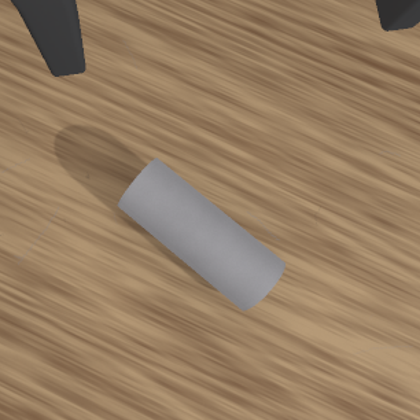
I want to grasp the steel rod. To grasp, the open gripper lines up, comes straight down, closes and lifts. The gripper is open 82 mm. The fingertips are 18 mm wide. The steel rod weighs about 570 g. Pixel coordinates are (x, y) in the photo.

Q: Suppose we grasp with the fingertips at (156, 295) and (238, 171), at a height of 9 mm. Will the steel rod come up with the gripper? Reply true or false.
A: true
